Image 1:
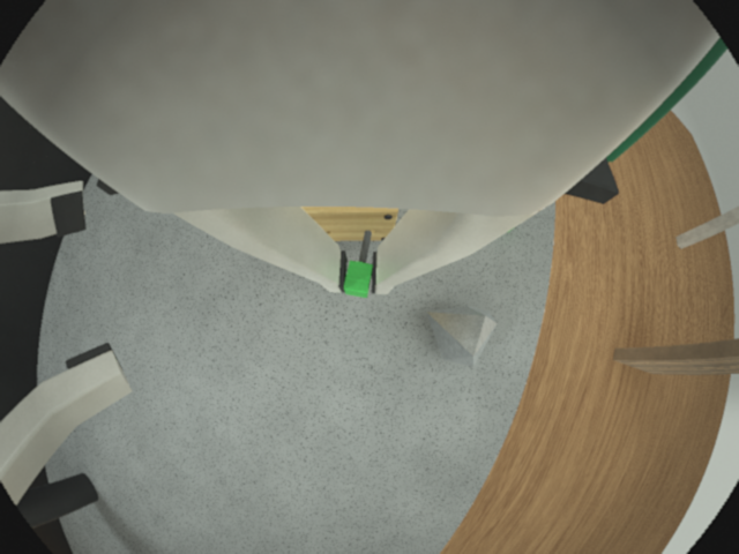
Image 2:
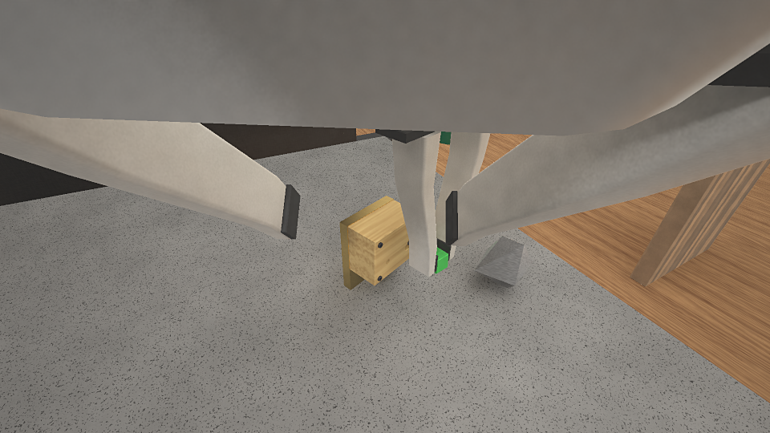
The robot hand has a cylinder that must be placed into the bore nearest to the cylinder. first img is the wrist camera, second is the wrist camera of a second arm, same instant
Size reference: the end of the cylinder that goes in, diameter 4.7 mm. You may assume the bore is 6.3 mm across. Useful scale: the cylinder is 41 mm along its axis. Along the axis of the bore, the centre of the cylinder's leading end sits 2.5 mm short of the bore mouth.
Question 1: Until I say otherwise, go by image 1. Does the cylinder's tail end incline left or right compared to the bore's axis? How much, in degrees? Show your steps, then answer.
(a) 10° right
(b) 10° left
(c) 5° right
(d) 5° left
Leading end at (368, 231)
30 mm back along its center line: (359, 276)
If it were straight, that would be at (368, 278)
The difference has a component of 9.1 px left
At about 1.69 px/mm, that's 9.1 / 1.69 = 5.4 mm
Its tail end leans asin(5.4 / 30) = 10° that way, so its leading end points right
=> b

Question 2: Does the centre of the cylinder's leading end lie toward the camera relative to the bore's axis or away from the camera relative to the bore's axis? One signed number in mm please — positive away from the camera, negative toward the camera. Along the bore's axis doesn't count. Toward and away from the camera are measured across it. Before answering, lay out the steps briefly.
Image 1: leading end at (368, 231), bore at (370, 232)
Image 2: leading end at (409, 242), bore at (407, 247)
Let g be the gap along the axis, d the offset away from image 1's camera, and s the offset to the right in image 1
s ≈ -1.2 mm
In image 1 it looks -0.4 mm out along the axis: 0.93 g + 0.37 d = -0.4
In image 2 it looks -4.3 mm across the axis (down is positive): 0.7 d - 0.71 s = -4.3
Solving: g = 2.5 mm, d = -7.4 mm
=> -7.4

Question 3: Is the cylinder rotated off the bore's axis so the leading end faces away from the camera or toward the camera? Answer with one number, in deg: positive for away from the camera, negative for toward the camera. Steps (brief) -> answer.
If it were straight, the cylinder would be seen about 68° from end-on
It's seen about 64° from end-on
Its tail end leans 68 - 64 = 4° toward the camera, so its leading end points away from the camera
=> +4
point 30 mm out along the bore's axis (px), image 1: (370, 276)
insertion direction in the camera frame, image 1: [0.00, -0.97, 0.22]
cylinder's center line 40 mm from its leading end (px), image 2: (442, 263)
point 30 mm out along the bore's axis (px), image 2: (434, 262)
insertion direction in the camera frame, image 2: [-0.75, -0.38, 0.54]
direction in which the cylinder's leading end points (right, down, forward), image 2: [-0.62, -0.38, 0.69]
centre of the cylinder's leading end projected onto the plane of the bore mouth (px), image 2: (406, 241)
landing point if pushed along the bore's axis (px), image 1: (368, 227)

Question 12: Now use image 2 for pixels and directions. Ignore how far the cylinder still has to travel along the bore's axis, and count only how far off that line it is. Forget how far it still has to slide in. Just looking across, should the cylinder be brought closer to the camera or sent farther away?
farther away

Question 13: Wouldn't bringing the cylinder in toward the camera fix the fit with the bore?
No
